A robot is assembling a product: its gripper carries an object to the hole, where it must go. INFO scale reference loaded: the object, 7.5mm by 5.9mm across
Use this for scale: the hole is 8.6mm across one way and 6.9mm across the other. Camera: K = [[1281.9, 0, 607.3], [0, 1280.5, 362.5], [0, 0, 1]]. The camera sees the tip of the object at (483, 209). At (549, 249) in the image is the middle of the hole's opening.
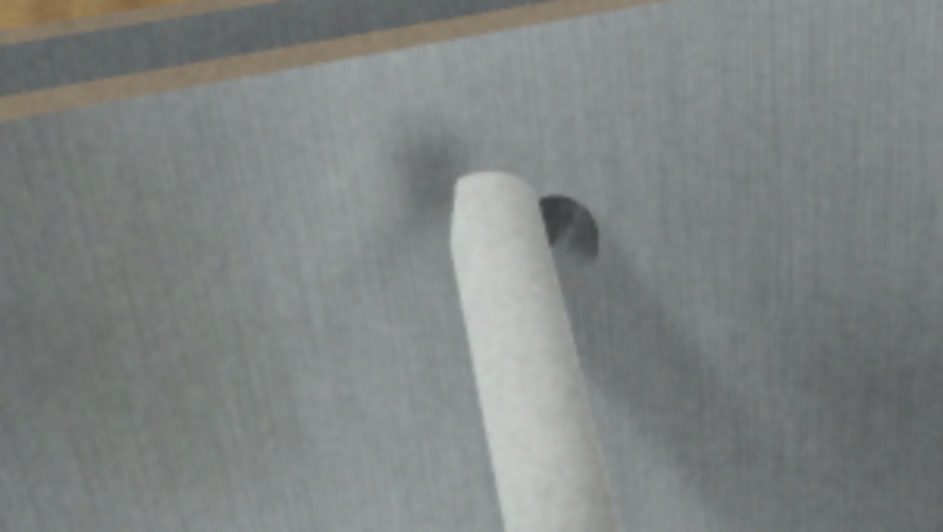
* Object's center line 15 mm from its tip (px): (521, 381)
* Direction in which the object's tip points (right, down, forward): [-0.21, -0.78, 0.58]
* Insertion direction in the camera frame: [-0.45, -0.37, 0.81]
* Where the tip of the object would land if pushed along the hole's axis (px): (452, 186)
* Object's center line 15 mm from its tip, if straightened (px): (578, 277)
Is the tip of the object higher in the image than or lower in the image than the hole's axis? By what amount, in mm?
6.1 mm higher
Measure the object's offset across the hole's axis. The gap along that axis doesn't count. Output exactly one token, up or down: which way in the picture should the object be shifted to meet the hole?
down
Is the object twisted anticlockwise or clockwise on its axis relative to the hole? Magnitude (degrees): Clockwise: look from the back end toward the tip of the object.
4.9 deg clockwise
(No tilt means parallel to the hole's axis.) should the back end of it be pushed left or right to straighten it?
right
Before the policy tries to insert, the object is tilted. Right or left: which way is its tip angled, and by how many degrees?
Right, 11.5 degrees
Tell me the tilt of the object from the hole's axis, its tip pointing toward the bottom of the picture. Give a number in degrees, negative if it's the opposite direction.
-28.3
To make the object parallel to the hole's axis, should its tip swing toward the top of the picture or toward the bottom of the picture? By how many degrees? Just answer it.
28.3 deg down
